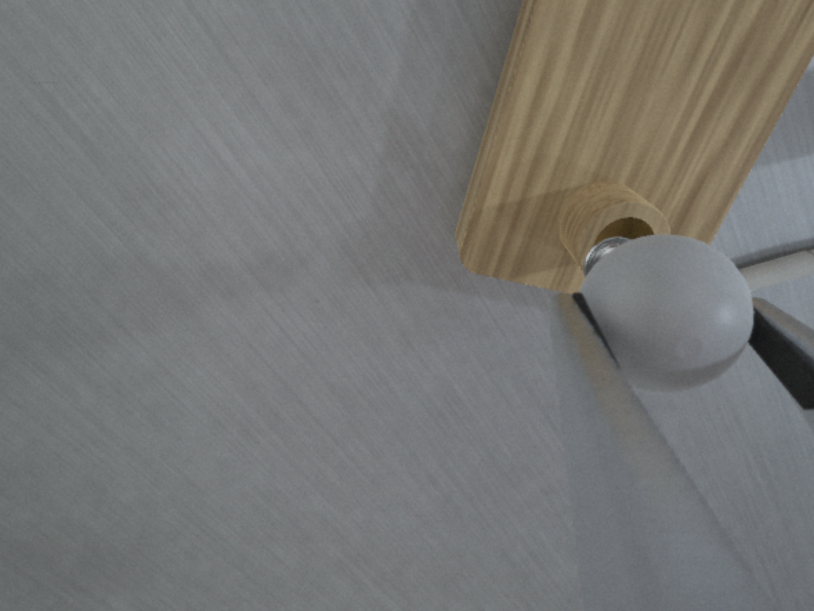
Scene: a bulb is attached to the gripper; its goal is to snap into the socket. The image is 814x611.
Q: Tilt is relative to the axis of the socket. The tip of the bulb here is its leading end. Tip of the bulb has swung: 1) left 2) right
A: 2

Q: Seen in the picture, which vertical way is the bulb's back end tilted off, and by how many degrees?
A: Up, 7°

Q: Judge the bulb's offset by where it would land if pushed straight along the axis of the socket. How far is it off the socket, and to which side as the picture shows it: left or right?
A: 5.9 mm to the left

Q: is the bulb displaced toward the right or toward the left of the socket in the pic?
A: toward the left

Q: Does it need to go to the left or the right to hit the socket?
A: right
